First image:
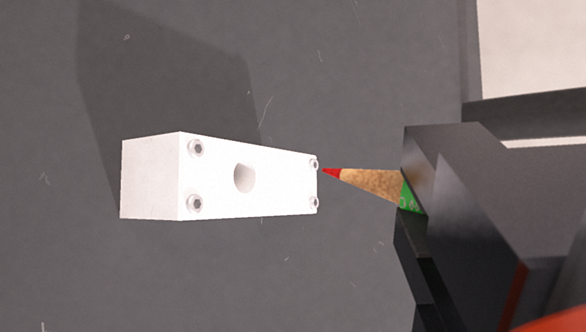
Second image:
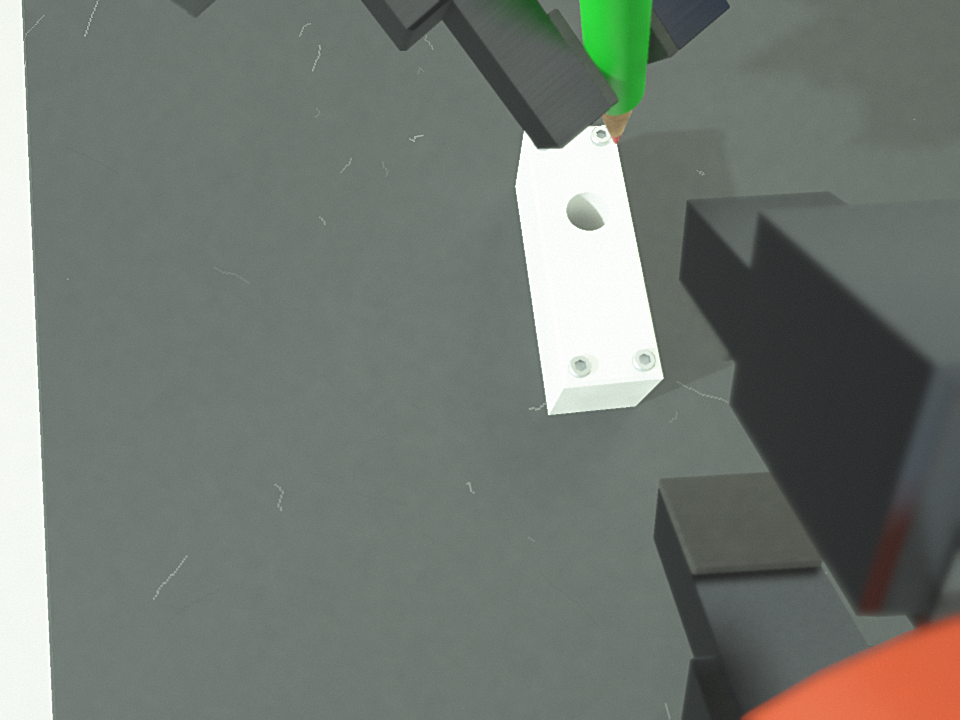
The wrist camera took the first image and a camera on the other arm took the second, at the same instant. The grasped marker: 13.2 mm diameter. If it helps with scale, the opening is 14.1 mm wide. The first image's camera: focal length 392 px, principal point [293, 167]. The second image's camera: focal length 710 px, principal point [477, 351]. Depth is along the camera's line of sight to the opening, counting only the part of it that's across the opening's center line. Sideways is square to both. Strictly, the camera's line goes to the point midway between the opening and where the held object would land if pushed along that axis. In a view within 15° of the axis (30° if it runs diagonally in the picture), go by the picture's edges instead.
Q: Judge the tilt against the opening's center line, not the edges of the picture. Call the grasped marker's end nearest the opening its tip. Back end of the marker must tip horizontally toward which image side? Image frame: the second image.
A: Right
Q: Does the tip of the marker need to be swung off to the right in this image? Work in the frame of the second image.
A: No.
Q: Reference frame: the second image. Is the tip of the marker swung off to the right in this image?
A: Yes.
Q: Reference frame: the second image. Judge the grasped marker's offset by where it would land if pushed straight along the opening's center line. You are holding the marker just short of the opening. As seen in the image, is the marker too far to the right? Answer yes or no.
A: Yes
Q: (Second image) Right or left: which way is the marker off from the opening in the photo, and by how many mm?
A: Right, 0.8 mm
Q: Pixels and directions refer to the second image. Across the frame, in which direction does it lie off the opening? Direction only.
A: right
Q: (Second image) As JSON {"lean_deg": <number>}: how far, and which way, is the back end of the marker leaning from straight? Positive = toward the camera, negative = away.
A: {"lean_deg": 14}
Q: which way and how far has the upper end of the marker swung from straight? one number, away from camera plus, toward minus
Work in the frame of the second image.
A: -14°
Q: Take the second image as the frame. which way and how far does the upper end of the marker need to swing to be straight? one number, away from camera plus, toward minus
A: +14°
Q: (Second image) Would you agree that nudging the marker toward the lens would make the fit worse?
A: No
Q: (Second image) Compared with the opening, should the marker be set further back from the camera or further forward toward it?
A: Further forward
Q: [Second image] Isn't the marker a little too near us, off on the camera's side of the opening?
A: No
